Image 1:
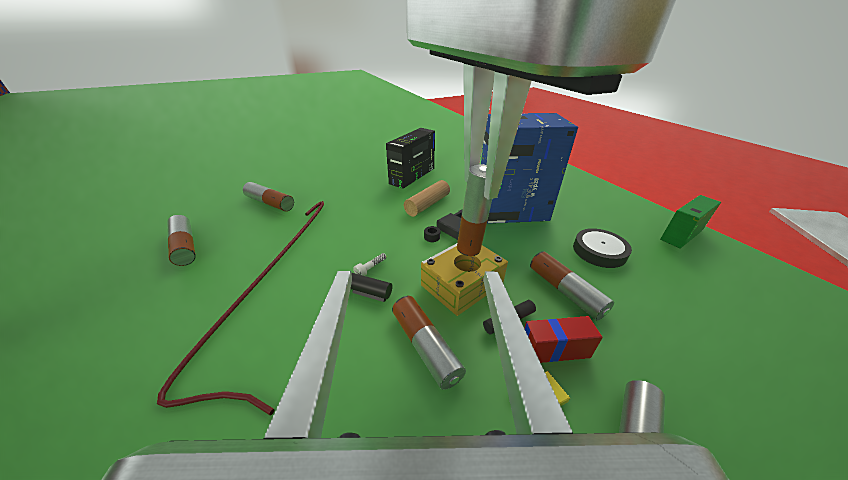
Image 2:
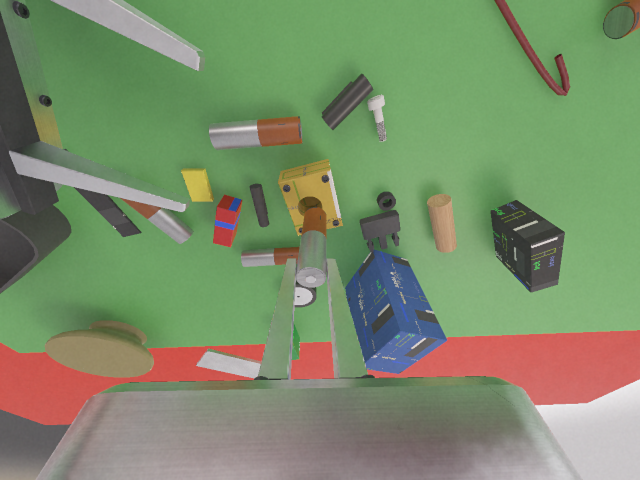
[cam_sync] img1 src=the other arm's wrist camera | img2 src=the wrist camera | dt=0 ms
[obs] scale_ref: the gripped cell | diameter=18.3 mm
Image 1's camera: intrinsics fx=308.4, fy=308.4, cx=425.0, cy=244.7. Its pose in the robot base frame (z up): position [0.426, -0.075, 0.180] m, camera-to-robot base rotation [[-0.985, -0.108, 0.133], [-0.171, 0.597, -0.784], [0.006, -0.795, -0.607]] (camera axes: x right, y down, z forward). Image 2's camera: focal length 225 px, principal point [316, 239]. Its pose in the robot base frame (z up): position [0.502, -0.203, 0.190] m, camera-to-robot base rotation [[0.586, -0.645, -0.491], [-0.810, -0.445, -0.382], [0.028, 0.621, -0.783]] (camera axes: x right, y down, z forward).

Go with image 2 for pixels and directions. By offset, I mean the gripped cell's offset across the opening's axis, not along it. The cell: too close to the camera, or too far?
Too far
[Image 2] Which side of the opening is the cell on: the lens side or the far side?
the far side
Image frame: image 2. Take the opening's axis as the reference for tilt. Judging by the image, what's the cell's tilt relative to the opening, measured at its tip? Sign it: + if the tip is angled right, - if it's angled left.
4°
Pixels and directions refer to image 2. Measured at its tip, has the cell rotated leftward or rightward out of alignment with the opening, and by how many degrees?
Rightward, 4°
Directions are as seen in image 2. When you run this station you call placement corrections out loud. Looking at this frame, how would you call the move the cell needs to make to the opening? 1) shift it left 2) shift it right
1
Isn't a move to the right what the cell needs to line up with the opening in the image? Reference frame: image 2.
No
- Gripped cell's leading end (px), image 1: [468, 248]
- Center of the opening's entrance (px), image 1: [467, 262]
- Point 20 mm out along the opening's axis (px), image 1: [469, 241]
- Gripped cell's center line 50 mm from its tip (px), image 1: [479, 191]
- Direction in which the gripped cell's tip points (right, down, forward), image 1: [-0.06, 0.76, 0.64]
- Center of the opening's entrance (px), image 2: [310, 207]
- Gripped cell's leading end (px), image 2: [315, 216]
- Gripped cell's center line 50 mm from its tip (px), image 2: [312, 260]
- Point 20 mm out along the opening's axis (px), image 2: [310, 220]
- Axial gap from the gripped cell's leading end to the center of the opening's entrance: 9.8 mm
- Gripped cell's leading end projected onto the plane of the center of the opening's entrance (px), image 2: [315, 210]
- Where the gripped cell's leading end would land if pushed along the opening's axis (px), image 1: [467, 258]
